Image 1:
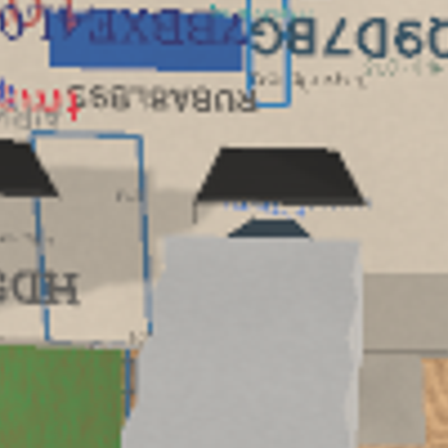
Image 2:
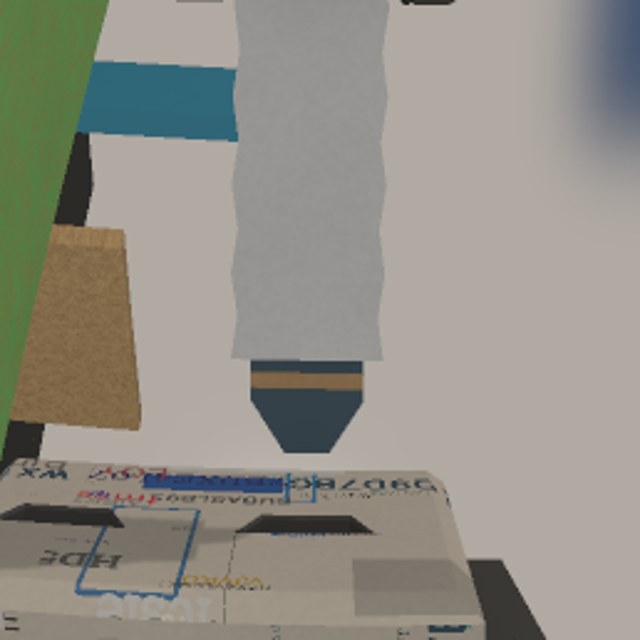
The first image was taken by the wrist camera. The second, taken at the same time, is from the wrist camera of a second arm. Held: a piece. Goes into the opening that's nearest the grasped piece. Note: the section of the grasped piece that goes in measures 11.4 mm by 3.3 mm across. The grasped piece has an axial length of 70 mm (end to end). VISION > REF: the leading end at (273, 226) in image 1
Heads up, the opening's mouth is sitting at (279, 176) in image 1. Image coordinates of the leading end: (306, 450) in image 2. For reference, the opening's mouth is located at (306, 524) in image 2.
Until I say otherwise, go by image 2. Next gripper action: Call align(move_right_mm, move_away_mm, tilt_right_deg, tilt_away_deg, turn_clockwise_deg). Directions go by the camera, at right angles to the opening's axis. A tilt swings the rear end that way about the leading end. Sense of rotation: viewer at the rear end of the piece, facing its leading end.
align(0.0, 0.0, 0, 0, 0)
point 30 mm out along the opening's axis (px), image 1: (253, 377)
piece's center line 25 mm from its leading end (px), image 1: (250, 403)
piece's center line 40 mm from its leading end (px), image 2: (311, 61)
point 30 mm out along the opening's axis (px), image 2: (308, 244)
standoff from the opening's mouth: 8.3 mm
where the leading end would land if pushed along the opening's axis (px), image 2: (306, 524)
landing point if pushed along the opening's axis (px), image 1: (279, 176)
